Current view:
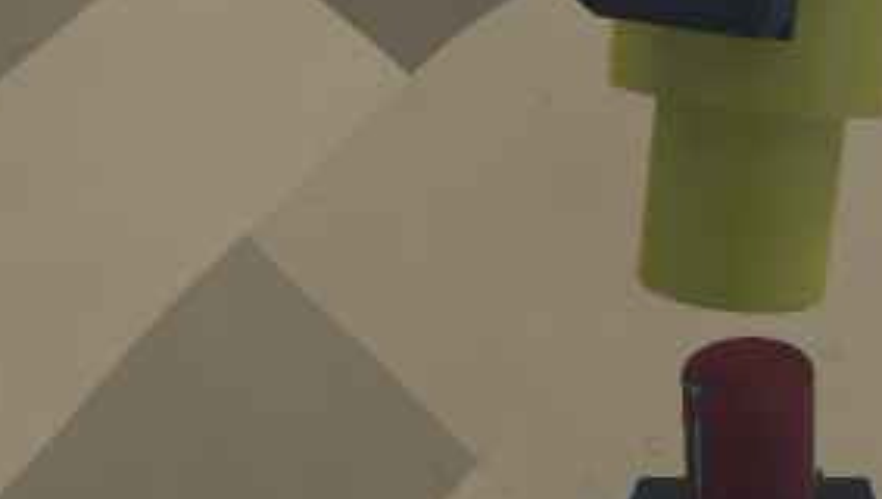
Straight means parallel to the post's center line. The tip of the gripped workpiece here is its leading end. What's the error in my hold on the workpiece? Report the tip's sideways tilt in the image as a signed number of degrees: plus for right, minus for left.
-7°
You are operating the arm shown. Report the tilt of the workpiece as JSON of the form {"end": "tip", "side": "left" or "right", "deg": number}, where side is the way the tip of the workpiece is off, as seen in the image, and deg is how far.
{"end": "tip", "side": "left", "deg": 7}
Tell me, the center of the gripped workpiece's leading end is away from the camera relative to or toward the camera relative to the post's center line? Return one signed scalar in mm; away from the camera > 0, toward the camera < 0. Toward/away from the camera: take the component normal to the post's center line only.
-3.1
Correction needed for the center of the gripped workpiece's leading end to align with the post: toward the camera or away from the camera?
Away
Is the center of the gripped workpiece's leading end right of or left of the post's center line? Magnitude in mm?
Left, 1.4 mm
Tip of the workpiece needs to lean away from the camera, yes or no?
Yes
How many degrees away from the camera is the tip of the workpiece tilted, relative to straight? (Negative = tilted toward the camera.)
-15°
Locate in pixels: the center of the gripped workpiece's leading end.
(731, 286)
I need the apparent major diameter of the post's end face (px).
133 px
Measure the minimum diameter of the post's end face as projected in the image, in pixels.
74 px
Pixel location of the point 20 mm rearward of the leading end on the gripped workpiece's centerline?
(755, 70)
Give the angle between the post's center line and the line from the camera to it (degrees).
57 degrees
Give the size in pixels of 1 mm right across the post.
10.3
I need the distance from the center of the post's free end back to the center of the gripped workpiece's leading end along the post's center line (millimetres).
11.3 mm
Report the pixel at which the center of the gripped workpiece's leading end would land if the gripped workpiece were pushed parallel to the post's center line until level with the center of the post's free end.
(733, 390)
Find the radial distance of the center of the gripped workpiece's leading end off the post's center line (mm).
3.4 mm
